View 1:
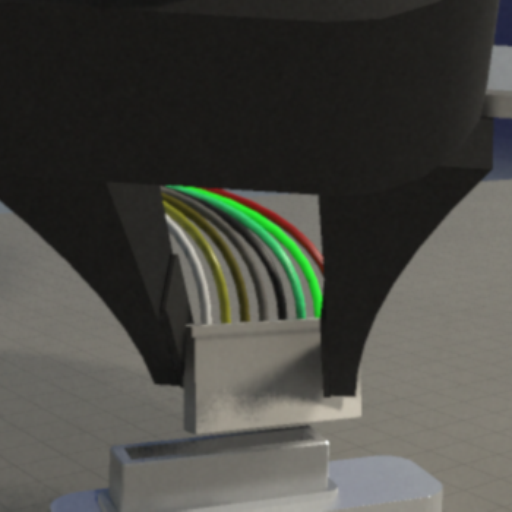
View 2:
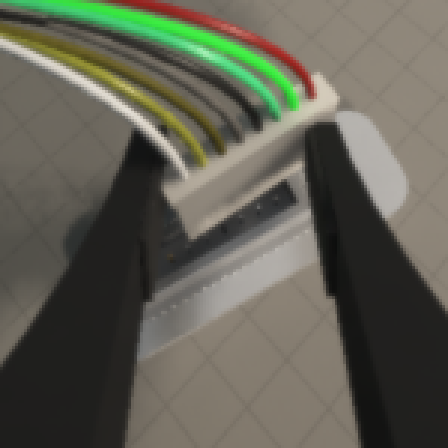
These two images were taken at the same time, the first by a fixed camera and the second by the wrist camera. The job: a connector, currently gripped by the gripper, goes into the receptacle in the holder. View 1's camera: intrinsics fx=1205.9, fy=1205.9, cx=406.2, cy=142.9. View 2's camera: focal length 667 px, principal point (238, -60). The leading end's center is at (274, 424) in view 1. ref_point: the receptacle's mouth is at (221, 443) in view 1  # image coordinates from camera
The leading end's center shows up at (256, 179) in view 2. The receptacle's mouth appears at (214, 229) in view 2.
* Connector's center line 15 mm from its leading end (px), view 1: (273, 350)
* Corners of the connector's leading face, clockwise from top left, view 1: (183, 431), (346, 413), (361, 417), (196, 435)
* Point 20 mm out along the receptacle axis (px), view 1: (224, 343)
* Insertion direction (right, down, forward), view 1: [-0.04, 1.00, 0.08]
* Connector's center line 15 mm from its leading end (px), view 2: (251, 148)
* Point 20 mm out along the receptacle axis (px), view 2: (207, 209)
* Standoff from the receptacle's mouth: 1.2 mm
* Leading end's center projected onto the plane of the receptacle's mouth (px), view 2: (256, 180)
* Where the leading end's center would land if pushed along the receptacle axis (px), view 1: (274, 429)
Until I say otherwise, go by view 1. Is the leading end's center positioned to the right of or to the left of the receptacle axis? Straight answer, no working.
Right
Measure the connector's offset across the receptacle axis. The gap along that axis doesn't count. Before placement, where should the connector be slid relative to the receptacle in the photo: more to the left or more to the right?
It should be slid more to the left.
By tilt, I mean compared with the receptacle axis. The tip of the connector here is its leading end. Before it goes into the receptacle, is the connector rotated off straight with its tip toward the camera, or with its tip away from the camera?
It's rotated with its tip toward the camera.
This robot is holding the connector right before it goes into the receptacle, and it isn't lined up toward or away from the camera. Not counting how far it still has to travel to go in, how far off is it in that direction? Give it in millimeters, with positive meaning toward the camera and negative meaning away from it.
-8.5 mm
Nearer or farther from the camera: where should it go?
nearer
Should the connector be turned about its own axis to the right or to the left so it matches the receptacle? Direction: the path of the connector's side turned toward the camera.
Left
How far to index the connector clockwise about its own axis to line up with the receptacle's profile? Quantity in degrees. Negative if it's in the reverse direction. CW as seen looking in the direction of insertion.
5
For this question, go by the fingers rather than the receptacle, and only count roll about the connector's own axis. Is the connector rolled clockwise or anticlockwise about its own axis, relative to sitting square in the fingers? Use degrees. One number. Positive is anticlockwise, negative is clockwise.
31
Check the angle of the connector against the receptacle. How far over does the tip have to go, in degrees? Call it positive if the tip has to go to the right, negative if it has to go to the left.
-2°
